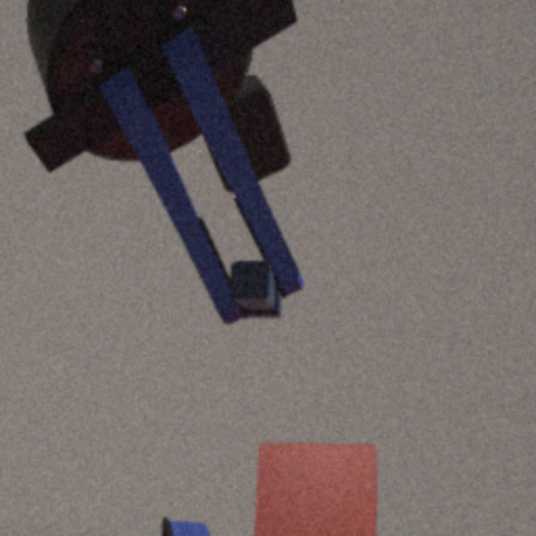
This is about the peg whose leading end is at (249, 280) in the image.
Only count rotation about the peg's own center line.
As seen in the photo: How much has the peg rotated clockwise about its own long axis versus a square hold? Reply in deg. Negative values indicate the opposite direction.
27
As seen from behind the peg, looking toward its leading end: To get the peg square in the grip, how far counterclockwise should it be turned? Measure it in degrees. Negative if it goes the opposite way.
-27
